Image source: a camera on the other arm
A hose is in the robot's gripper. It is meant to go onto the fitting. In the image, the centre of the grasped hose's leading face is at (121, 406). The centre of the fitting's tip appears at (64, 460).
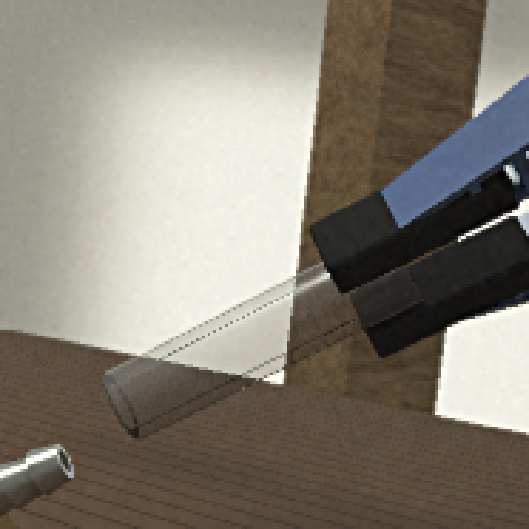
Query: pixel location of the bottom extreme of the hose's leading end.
(138, 440)
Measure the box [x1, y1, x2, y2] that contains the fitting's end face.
[55, 443, 74, 478]
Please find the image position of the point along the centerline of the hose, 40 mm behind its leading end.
(344, 294)
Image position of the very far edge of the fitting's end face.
(69, 458)
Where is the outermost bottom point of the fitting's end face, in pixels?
(73, 478)
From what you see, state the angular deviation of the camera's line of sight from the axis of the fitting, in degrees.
73 degrees
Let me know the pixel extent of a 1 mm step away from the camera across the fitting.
1.8
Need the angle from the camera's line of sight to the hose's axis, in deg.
76 degrees
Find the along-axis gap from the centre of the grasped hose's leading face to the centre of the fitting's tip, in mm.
12 mm
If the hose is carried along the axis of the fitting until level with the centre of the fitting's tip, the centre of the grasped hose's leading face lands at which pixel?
(59, 437)
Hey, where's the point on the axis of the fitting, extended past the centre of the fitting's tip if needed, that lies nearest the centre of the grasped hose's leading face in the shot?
(128, 430)
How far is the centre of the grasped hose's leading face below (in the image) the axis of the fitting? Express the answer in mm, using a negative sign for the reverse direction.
-4
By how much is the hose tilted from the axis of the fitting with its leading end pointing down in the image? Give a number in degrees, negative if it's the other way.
1
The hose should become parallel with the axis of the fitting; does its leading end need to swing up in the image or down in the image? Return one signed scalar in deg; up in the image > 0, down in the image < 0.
1
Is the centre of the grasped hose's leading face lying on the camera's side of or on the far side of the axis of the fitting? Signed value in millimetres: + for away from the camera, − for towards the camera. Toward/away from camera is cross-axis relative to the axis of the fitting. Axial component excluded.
3
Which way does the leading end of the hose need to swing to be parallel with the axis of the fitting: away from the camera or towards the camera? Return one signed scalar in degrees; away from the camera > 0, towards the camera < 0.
0
